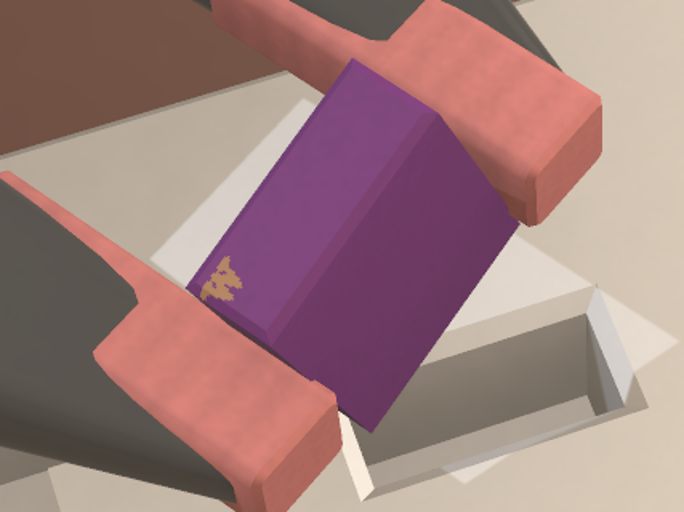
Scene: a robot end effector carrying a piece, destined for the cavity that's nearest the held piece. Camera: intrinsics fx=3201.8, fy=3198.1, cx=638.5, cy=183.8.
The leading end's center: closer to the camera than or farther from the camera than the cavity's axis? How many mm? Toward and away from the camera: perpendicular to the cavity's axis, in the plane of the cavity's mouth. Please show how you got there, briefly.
Leading end at [409, 304], cavity at [481, 390]
Gap along the axis ≈ 12.3 mm
Pushed straight in, it lands at [418, 389]
Its miss has a component of 7.3 px farther from the camera
Scale that way ≈ 12.41 px/mm
Offset = 7.3 / 12.41 = 0.6 mm
=> Farther, 0.6 mm

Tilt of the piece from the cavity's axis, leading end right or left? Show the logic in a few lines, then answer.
Leading end at [409, 304]
20 mm back along its center line: [334, 224]
If it were straight, that would be at [393, 147]
The difference has a component of 64.8 px left
At about 16.1 px/mm, that's 64.8 / 16.1 = 4.0 mm
Its top leans asin(4.0 / 20) = 12° that way, so its leading end points right
=> Right

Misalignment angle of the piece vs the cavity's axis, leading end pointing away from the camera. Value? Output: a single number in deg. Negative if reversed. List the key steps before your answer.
Leading end at [409, 304]
20 mm back along its center line: [334, 224]
If it were straight, that would be at [393, 147]
The difference has a component of 62.8 px closer to the camera
At about 13.63 px/mm, that's 62.8 / 13.63 = 4.6 mm
Its top leans asin(4.6 / 20) = 13° that way, so its leading end points farther from the camera
=> +13

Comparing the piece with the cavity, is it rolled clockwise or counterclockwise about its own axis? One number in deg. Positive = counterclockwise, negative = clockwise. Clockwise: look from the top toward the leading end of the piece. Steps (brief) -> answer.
Across its leading end, its midline runs from [340, 401] to [478, 208]
Matched to the cavity, that would run from [301, 351] to [518, 257]
So it's rolled about 33° counterclockwise
=> +33
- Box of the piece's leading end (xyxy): [308, 187, 510, 423]
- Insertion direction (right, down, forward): [-0.01, 0.52, 0.85]
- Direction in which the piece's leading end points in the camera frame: [0.17, 0.28, 0.94]
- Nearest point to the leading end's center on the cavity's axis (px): [475, 306]
